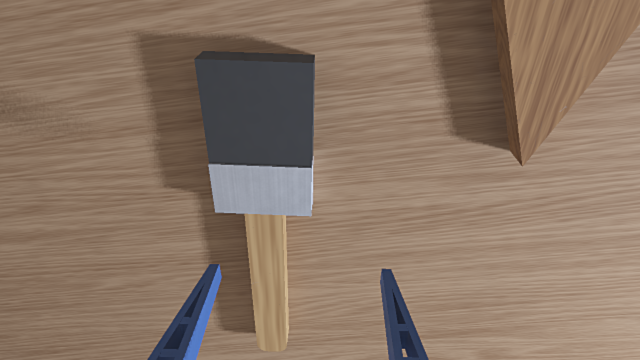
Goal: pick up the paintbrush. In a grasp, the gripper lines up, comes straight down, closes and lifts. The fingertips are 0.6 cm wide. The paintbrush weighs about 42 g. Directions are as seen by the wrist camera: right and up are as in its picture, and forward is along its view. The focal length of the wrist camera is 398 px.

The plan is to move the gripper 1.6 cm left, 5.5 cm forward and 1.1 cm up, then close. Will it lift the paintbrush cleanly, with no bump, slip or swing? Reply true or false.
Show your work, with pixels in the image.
Open fingertips: (215, 223) and (329, 225)
Their height above the table: 0.9 cm
Way in: clear.
The fingers overlap it by 0.3 cm from their tips.
Width at the pads: 1.7 cm
Once gripped, the pads press on it head-on.
Weight: about 42 g
Center of mass: (265, 205), 0.9 cm horizontally from the middle of where it's gripped
The pads can hold that.
Answer: true

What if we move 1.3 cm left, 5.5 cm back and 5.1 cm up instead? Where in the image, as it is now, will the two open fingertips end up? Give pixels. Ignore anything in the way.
(92, 91) and (357, 95)

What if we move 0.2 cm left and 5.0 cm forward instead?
(242, 246) and (360, 250)
